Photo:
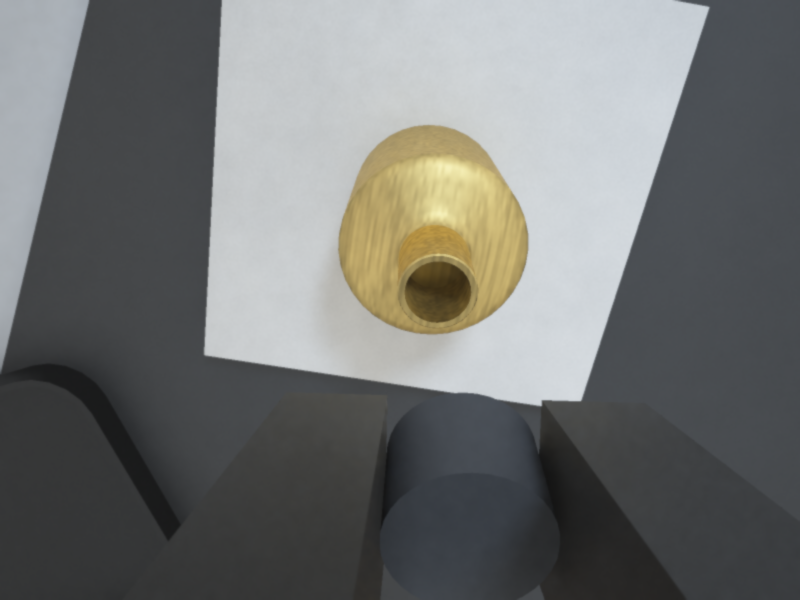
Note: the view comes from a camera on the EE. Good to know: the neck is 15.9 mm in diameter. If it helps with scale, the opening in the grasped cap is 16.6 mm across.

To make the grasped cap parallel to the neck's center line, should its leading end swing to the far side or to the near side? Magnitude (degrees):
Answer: 0 deg

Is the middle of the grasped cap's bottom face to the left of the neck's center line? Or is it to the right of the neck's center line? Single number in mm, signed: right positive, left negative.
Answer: 0.7

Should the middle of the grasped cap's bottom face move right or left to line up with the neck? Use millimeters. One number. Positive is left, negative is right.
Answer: 0.7

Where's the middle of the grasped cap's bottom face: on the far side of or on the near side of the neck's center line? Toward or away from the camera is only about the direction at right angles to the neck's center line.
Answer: Far side
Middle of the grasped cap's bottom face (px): (461, 455)
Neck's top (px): (437, 292)
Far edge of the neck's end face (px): (442, 328)
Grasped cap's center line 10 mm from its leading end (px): (465, 507)
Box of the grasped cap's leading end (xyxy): [386, 391, 535, 512]
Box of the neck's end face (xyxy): [397, 254, 478, 329]
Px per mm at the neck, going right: 5.1
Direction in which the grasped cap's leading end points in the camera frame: [0.04, -0.40, 0.92]
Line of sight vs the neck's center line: 23 deg
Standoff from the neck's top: 45.1 mm
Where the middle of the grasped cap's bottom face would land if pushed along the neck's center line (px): (443, 314)
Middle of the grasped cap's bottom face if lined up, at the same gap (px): (452, 426)
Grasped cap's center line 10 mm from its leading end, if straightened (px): (467, 507)
